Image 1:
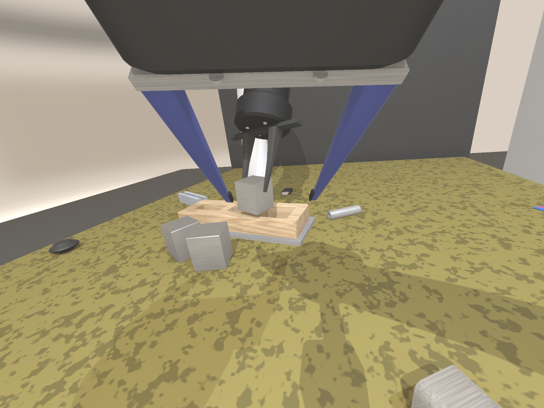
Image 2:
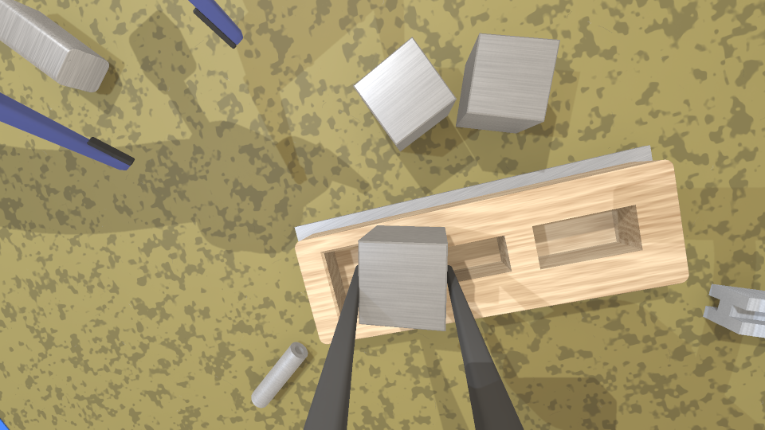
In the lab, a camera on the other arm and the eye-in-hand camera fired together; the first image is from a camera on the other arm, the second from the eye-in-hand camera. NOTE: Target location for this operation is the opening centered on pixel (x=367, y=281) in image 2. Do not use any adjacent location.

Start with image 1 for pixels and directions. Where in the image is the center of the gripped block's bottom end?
(256, 208)

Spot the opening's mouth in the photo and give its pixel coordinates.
(277, 211)

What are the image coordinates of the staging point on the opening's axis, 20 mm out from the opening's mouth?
(275, 198)

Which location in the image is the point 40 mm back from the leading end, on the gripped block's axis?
(253, 181)

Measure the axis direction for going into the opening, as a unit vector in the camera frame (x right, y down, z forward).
[0.11, 0.93, 0.34]

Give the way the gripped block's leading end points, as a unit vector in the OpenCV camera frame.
[0.06, 0.92, 0.38]

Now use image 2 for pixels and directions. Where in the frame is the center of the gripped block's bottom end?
(410, 259)

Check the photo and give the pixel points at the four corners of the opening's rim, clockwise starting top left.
(323, 253), (394, 238), (411, 309), (341, 322)

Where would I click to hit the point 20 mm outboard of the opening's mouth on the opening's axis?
(361, 294)

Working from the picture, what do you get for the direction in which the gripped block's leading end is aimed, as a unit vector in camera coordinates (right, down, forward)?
[0.17, -0.12, 0.98]

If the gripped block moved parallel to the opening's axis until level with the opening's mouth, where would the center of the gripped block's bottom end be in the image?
(410, 255)

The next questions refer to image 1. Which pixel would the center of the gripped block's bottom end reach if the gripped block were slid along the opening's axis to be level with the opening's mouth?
(256, 212)

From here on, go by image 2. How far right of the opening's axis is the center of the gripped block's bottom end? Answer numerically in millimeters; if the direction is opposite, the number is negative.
20

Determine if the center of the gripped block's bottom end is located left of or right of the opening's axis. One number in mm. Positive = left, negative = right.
-20

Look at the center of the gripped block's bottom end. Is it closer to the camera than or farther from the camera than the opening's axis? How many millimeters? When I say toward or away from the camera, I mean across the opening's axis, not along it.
closer, 23 mm

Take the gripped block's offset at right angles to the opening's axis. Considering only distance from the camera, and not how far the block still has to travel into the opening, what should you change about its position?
Move it farther from the camera

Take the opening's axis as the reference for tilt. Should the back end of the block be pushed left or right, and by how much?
Right, 3.7°

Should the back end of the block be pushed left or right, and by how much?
Right, 3.7°

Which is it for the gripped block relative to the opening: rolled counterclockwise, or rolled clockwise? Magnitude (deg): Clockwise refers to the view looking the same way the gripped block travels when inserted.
clockwise, 13.5°

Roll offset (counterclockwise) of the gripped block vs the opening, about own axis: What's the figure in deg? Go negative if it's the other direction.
-13.5

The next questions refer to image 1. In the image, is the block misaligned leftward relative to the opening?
Yes
